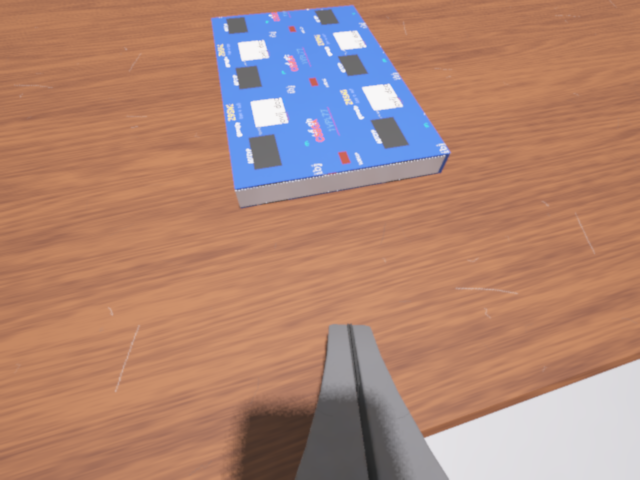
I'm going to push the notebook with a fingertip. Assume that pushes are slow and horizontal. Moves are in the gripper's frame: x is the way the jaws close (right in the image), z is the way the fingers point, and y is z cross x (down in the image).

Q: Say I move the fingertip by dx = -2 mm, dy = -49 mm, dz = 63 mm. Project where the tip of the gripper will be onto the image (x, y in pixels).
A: (342, 151)

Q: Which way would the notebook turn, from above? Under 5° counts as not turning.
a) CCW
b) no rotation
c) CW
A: b
